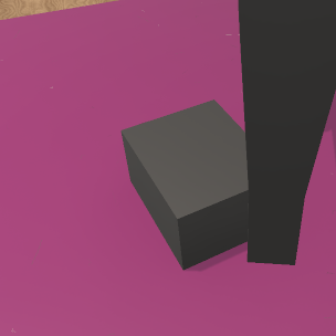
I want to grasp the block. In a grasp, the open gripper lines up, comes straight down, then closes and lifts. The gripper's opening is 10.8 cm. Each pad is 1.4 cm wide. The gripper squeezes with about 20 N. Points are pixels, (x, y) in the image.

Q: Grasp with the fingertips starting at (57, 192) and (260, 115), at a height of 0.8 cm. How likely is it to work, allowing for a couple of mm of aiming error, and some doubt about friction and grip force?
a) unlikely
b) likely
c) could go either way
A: c
